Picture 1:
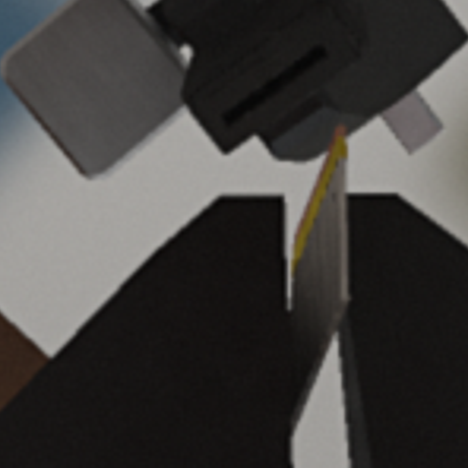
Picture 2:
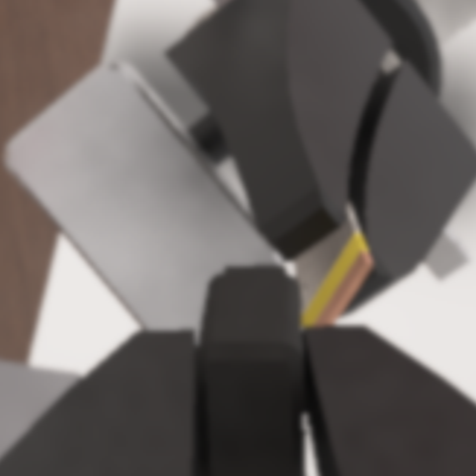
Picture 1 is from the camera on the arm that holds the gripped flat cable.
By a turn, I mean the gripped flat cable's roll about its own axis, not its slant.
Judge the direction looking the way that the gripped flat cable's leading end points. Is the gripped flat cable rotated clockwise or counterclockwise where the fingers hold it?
clockwise
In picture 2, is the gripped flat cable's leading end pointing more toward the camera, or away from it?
toward
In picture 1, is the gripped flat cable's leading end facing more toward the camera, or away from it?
away
